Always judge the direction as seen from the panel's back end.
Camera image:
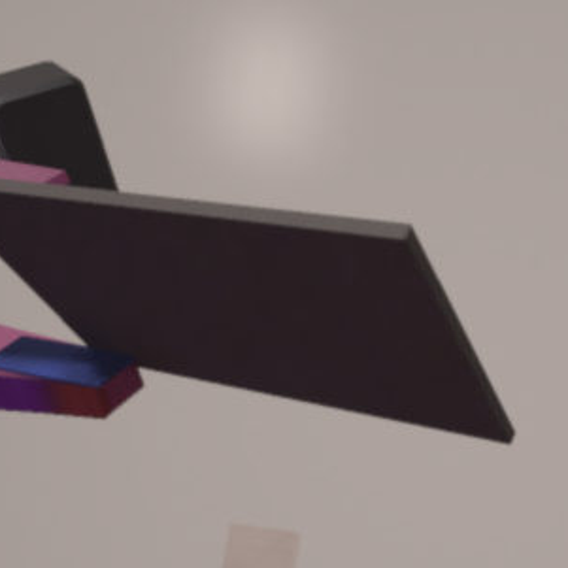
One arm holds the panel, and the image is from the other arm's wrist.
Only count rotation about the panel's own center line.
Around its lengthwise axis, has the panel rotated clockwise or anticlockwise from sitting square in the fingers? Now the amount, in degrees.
23° clockwise
